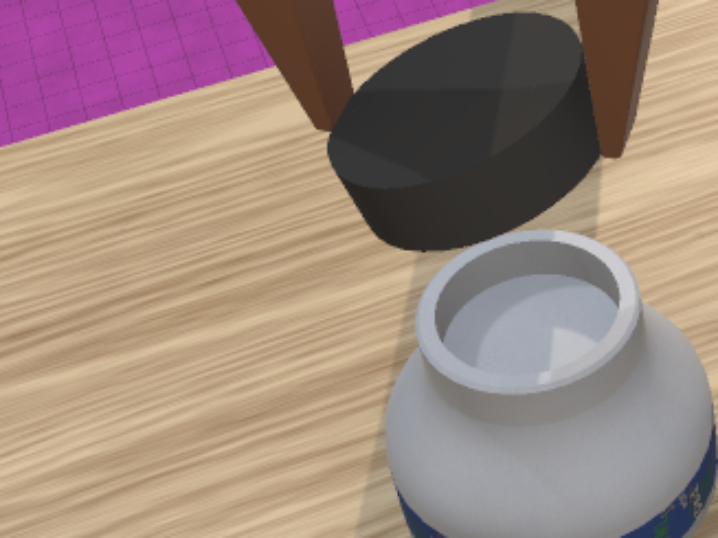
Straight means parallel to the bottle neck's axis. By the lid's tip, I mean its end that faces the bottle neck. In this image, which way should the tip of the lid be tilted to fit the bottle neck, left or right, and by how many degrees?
Left, 15 degrees
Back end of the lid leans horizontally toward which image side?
Left
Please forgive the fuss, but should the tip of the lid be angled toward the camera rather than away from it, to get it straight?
No
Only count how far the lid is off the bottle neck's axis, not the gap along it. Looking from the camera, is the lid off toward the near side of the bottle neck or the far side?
Near side
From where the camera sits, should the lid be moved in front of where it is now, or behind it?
behind
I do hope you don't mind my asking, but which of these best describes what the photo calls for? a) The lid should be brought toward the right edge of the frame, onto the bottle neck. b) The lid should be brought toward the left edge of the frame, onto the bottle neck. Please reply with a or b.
a
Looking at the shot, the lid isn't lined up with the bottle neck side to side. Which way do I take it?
Right
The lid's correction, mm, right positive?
2.1 mm
